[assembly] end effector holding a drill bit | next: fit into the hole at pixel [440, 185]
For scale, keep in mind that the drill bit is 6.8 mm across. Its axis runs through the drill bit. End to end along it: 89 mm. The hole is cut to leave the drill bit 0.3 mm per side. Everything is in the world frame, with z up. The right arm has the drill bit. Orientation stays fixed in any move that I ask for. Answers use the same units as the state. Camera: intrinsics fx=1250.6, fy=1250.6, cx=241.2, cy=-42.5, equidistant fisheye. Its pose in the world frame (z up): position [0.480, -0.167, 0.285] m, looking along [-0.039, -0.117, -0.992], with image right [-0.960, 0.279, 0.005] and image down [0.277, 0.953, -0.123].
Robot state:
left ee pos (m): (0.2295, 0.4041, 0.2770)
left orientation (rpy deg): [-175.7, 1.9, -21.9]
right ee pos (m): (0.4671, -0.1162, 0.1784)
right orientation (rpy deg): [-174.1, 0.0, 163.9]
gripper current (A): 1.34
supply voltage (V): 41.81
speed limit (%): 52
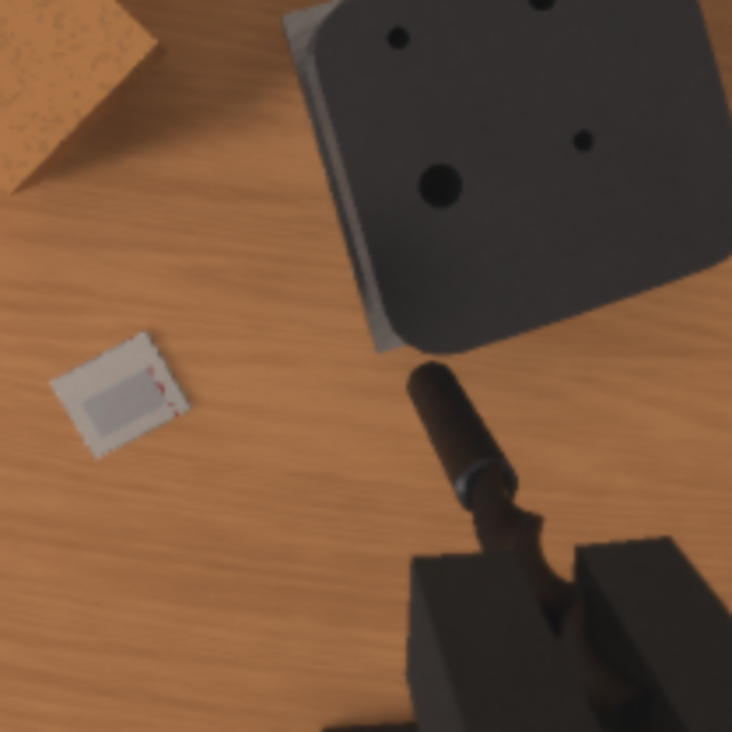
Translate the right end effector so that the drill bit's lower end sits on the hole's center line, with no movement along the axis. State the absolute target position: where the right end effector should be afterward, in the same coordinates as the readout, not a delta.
(0.4531, -0.1382, 0.1784)

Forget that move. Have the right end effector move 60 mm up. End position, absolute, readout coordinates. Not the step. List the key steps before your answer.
Now at (0.4671, -0.1162, 0.1784)
Move by (0.0000, 0.0000, 0.0600)
x: 0.4671 + 0.0000 = 0.4671
y: -0.1162 + 0.0000 = -0.1162
z: 0.1784 + 0.0600 = 0.2384
=> (0.4671, -0.1162, 0.2384)
